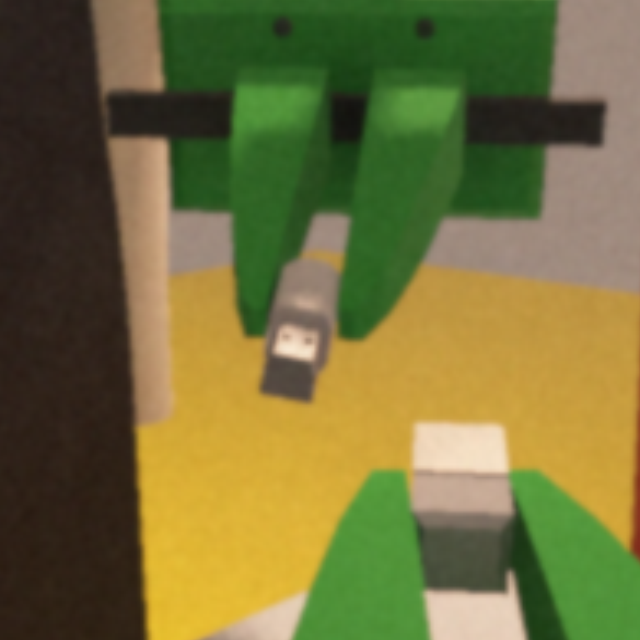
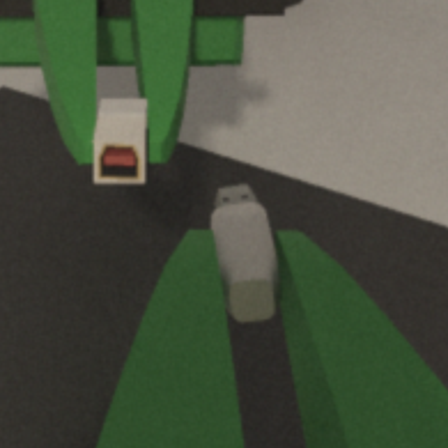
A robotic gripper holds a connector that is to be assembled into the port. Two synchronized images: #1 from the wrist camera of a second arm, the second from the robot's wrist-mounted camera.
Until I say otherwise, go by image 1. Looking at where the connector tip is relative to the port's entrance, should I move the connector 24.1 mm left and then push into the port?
No. That move goes the wrong way. Tilt the connector's tail end 5.4° farther from the camera, pivoting on its tip. Twist it 10.7° clockwise, as seen from its tail end. Shift the connector 24.1 mm right. Then guide it straight in.
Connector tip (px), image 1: [289, 378]
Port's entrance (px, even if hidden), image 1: [457, 461]
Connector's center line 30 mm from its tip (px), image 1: [309, 294]
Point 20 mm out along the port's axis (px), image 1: [454, 398]
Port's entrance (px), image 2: [119, 162]
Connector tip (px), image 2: [235, 202]
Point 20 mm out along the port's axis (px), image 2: [114, 209]
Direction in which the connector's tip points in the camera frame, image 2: [0.01, -0.38, 0.92]
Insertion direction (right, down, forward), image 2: [0.01, -0.47, 0.88]
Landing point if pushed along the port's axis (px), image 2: [228, 155]
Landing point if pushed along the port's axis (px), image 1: [271, 438]
